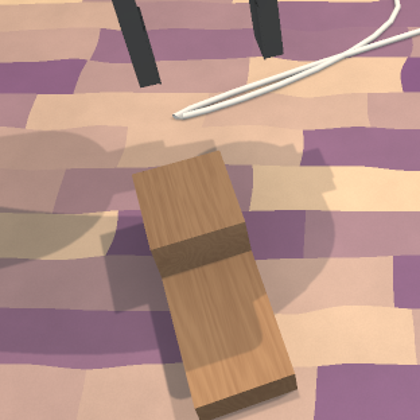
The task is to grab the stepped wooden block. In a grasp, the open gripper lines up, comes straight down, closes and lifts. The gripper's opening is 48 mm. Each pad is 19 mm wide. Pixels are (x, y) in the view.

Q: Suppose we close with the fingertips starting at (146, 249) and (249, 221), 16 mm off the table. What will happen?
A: It's held firmly, and lifts cleanly.
